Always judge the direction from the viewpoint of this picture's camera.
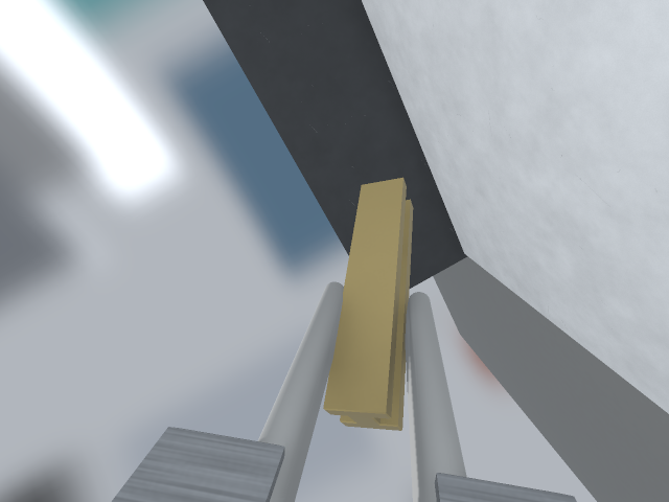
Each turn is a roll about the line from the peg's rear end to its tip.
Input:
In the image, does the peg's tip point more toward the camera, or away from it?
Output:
Away
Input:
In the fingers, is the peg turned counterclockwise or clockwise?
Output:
Counterclockwise
